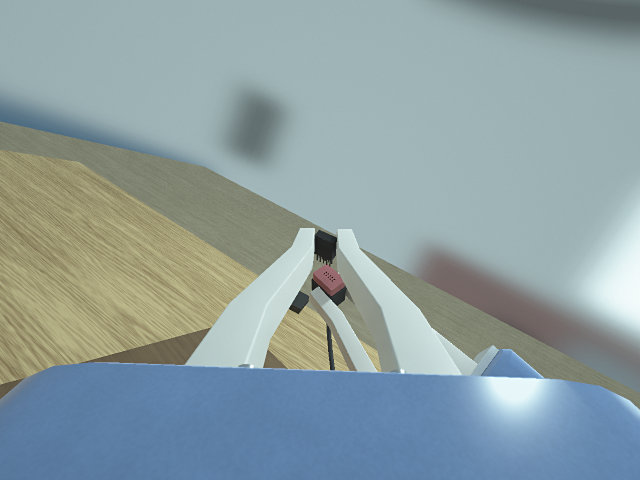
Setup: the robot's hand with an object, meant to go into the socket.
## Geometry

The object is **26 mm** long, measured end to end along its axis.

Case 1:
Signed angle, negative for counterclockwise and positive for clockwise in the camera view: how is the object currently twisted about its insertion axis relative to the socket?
-18°

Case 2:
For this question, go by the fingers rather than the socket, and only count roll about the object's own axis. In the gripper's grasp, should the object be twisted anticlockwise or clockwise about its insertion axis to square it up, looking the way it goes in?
Anticlockwise

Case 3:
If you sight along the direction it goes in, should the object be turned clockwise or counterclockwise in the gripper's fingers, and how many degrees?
Counterclockwise, 29 degrees

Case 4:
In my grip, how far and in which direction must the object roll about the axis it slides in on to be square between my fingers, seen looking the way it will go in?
29° counterclockwise

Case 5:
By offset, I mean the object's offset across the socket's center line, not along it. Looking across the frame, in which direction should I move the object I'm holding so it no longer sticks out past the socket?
To the right.

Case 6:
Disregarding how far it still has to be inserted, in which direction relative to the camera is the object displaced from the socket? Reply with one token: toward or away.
toward

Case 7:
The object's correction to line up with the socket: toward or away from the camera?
Away

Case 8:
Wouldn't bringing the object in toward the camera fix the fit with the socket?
No
